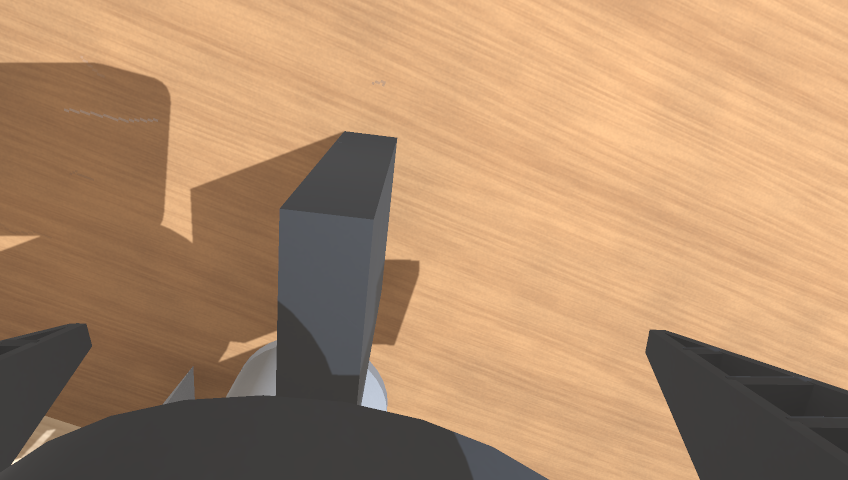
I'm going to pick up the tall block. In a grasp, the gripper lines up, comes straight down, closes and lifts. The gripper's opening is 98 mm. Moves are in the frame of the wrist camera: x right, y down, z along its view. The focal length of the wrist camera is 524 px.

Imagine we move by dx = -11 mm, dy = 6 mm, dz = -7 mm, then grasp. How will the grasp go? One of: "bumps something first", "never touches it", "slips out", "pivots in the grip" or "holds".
never touches it

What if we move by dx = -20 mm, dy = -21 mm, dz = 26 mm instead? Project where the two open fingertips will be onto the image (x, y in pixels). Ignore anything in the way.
[74, 222] and [510, 227]

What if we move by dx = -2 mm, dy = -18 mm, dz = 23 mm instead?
[146, 233] and [592, 238]
